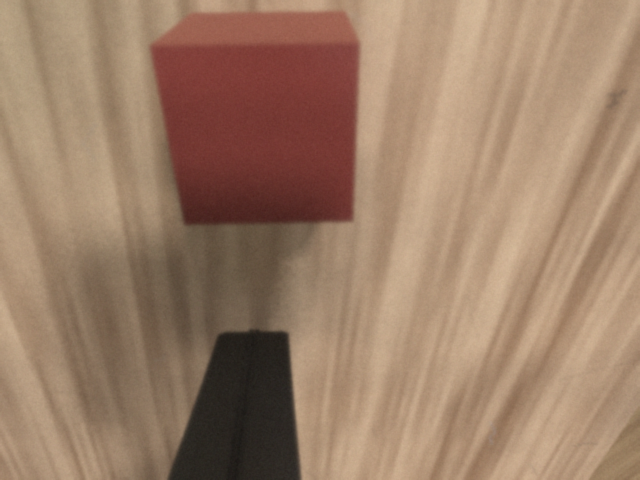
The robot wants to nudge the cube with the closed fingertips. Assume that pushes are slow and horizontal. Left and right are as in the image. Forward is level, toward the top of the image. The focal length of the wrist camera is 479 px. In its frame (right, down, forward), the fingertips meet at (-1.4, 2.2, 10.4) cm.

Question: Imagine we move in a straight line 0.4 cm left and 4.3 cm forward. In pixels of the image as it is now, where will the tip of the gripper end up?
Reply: (210, 158)

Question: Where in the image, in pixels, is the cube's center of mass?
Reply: (268, 112)

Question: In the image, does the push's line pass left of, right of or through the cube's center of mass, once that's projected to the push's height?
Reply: Left of it

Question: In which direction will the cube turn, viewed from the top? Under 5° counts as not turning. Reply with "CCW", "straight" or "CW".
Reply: CW

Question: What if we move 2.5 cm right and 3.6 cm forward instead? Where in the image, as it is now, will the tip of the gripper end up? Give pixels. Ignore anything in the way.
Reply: (384, 195)
